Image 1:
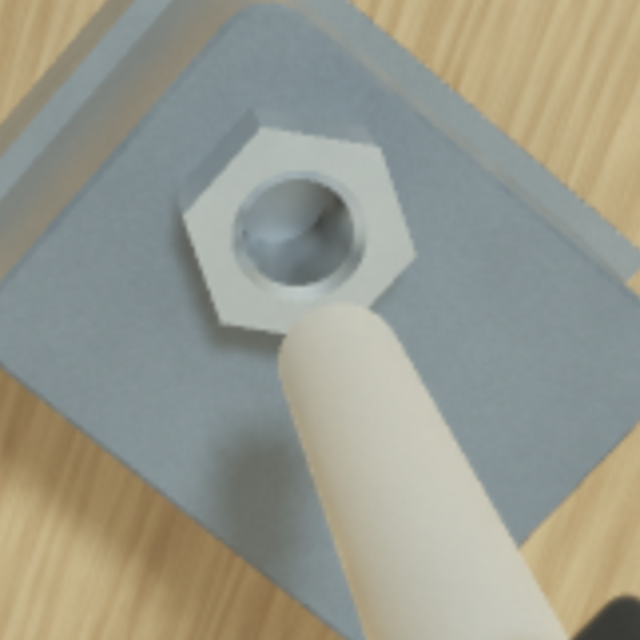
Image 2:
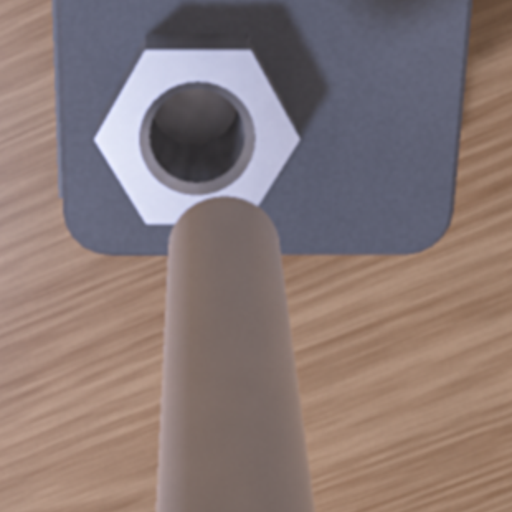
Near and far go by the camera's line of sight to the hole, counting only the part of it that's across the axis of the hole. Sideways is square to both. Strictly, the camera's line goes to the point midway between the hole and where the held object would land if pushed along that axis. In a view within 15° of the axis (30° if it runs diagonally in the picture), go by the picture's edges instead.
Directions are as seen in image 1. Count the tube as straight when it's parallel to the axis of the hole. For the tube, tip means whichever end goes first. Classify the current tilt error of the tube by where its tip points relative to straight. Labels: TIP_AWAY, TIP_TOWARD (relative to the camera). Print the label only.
TIP_AWAY
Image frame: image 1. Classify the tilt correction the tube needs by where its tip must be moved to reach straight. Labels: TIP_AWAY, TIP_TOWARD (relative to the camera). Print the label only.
TIP_TOWARD
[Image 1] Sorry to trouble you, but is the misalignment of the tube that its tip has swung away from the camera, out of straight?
Yes
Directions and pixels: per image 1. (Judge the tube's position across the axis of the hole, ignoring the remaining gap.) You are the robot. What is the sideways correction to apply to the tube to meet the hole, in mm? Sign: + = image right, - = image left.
+2.2 mm
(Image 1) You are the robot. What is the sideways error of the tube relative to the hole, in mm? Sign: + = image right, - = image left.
-2.2 mm
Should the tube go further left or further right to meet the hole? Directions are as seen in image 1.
right
